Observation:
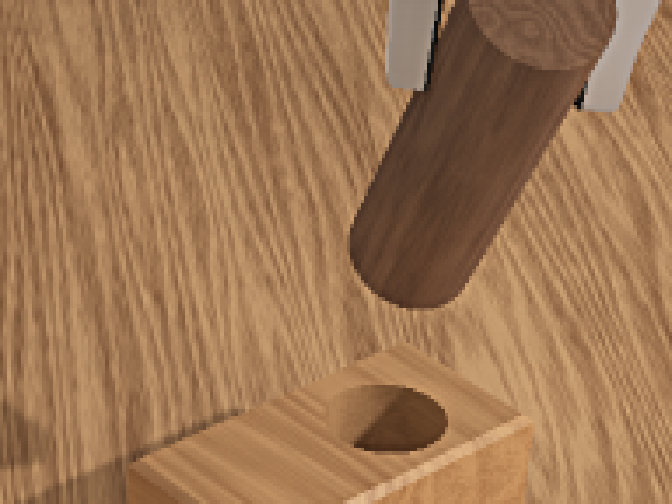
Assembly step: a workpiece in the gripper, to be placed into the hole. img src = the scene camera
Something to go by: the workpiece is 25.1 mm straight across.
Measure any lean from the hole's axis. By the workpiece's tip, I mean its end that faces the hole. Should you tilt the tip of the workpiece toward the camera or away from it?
toward
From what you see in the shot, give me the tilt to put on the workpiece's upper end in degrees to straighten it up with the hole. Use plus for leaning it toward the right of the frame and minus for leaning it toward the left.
-13°
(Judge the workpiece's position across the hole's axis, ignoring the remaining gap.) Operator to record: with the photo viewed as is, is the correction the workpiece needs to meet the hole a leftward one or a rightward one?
Leftward
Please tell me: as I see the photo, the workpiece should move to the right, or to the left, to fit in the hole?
To the left
